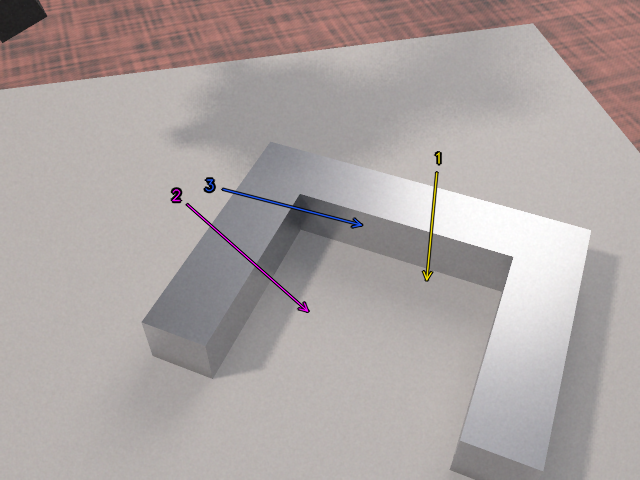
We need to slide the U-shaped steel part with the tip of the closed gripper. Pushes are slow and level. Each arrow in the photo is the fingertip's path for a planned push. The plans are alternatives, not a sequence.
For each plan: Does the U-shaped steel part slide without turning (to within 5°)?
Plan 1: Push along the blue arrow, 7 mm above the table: No.
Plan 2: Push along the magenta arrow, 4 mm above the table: No.
